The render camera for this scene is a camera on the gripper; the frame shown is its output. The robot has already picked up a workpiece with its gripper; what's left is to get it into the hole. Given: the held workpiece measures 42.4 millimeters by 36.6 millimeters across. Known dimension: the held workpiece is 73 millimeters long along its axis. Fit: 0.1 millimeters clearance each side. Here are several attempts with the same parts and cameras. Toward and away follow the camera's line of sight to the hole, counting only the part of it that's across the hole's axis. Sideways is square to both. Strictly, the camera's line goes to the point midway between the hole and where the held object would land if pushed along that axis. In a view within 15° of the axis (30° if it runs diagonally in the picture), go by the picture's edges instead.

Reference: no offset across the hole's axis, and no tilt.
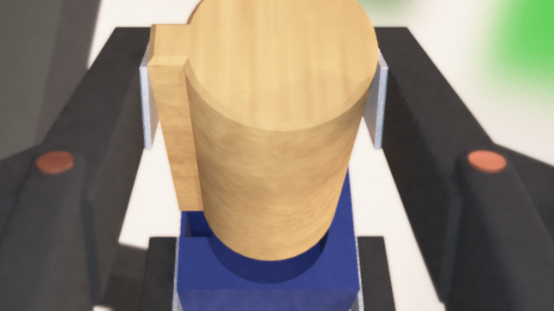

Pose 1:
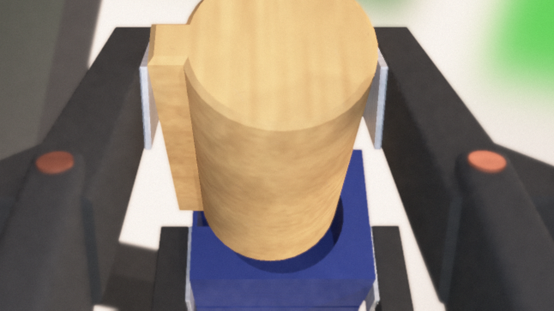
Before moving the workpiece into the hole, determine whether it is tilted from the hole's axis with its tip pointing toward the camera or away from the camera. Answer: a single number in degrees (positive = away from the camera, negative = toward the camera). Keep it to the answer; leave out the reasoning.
0
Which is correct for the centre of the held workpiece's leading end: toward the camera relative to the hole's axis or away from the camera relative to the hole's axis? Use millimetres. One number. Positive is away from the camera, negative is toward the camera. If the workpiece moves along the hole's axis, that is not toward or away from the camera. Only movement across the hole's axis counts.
-2
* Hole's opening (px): [280, 210]
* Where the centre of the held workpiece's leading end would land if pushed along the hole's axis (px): [267, 215]

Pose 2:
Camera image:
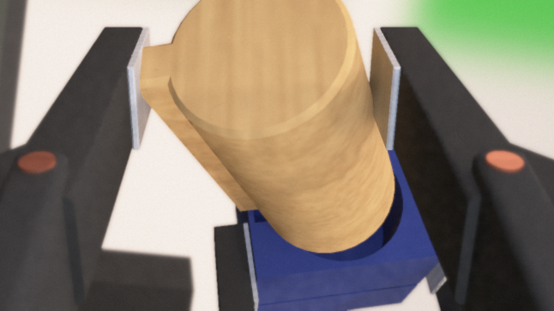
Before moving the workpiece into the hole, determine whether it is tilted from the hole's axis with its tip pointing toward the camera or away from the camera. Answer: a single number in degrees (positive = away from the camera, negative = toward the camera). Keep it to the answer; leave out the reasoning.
8
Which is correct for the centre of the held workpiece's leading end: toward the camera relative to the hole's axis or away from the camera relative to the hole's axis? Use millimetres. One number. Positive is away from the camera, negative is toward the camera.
-2
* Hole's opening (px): [337, 196]
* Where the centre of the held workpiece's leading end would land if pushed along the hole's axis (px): [323, 197]

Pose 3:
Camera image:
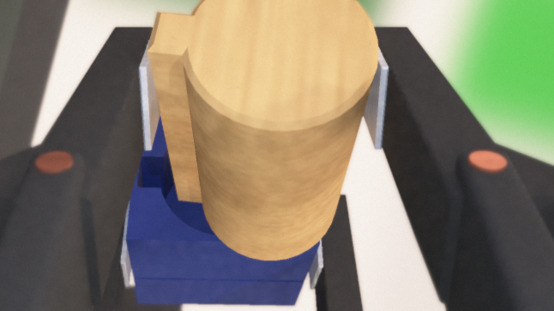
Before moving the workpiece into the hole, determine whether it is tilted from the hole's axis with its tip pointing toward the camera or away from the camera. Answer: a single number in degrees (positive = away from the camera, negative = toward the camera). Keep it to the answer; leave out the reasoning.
3
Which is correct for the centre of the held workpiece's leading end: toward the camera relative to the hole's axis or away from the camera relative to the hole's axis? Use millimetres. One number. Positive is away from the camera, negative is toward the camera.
-6
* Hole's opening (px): [225, 173]
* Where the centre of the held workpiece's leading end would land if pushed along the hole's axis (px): [268, 200]

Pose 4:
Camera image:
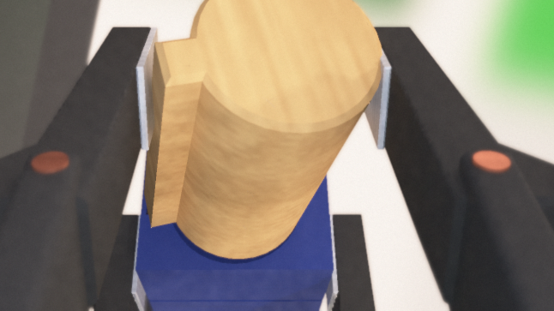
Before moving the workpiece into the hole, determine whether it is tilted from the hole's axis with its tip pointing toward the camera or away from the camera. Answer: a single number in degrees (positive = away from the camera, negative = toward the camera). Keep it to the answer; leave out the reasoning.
1
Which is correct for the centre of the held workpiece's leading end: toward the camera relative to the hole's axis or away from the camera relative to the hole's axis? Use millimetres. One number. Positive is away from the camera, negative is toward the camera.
0
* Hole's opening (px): [235, 197]
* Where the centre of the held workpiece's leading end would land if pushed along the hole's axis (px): [235, 197]

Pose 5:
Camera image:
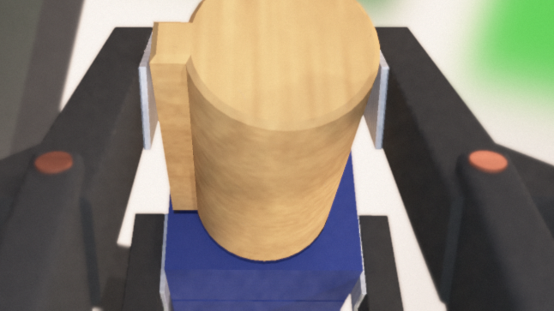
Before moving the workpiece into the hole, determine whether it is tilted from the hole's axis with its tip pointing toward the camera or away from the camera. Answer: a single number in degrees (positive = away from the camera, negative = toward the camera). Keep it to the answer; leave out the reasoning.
0
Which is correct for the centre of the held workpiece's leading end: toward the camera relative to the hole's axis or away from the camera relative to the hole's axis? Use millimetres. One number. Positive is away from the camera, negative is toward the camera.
0
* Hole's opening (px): [263, 197]
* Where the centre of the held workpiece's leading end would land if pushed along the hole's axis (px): [262, 197]

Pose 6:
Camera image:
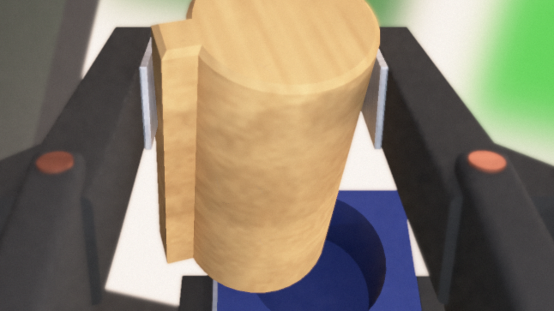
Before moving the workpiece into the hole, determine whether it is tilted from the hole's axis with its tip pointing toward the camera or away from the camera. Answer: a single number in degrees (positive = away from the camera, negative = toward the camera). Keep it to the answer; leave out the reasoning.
-8
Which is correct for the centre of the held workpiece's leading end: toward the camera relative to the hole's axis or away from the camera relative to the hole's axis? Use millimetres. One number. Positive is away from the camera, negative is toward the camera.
2
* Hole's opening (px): [316, 258]
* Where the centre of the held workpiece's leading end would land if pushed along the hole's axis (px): [253, 237]

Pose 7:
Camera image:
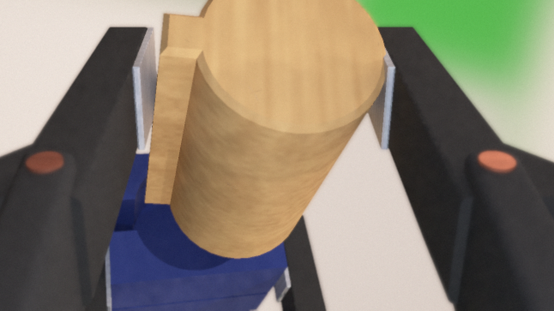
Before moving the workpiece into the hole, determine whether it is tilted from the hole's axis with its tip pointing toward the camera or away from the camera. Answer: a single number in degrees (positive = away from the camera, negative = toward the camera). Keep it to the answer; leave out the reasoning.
0
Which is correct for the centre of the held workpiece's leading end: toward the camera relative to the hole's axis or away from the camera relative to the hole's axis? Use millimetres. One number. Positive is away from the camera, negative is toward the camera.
-2
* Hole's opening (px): [194, 209]
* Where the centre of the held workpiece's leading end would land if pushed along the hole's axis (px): [223, 224]
